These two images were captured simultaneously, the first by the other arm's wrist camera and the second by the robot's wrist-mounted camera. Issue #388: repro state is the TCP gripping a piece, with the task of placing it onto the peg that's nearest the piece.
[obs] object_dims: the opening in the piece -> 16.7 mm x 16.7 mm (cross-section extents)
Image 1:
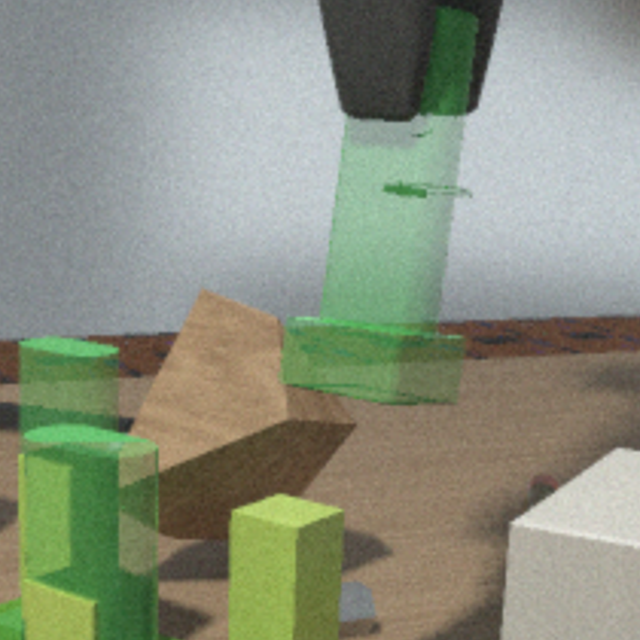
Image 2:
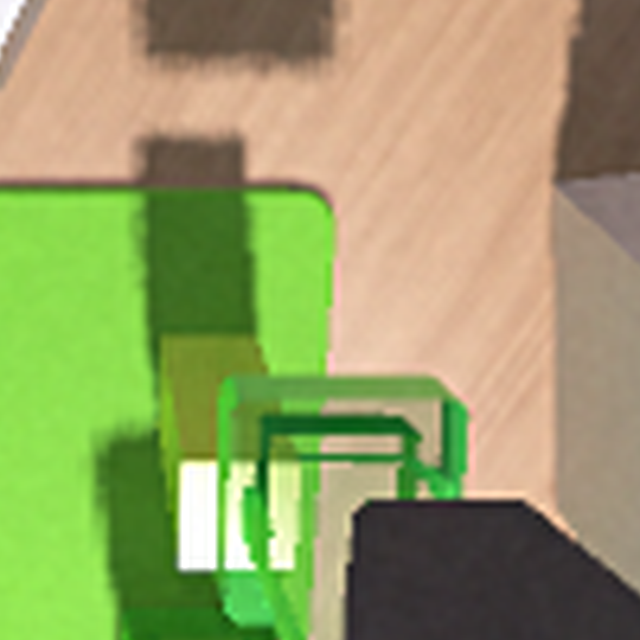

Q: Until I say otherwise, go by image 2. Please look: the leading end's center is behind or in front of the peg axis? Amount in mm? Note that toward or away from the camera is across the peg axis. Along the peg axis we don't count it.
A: 11.7 mm in front
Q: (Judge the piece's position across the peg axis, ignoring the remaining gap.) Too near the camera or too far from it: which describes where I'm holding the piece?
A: Too near the camera.
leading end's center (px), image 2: (327, 483)
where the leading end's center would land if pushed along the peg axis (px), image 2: (302, 414)
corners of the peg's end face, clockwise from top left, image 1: (231, 511), (280, 494), (344, 509), (296, 527)
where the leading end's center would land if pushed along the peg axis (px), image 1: (363, 501)
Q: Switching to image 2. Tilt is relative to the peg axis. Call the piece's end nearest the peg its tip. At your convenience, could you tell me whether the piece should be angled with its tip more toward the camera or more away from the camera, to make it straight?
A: Toward
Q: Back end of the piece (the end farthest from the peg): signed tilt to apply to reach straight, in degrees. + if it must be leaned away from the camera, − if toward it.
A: 8°
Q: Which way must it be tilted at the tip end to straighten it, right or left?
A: right
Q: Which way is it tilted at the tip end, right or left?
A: left
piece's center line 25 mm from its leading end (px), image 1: (385, 264)
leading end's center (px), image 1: (368, 393)
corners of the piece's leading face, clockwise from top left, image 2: (219, 374), (444, 374), (431, 588), (213, 588)
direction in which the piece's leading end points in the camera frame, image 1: [-0.13, 0.99, 0.09]
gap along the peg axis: 21.7 mm
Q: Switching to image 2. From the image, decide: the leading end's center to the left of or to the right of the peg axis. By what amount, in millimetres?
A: 11.7 mm right
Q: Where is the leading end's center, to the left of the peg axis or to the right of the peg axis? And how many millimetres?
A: 11.7 mm right
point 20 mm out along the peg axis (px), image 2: (256, 586)
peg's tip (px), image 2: (239, 517)
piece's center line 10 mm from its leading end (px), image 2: (341, 506)
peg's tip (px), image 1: (288, 510)
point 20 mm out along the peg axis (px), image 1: (291, 408)
